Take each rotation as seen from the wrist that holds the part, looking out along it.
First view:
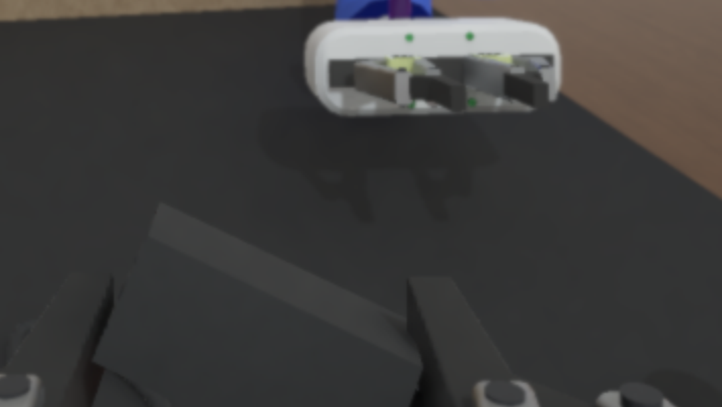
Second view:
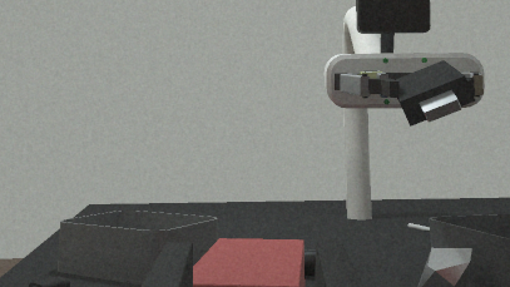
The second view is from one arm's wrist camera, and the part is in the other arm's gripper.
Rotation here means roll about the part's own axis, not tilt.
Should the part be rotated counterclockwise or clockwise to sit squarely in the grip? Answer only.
Counterclockwise
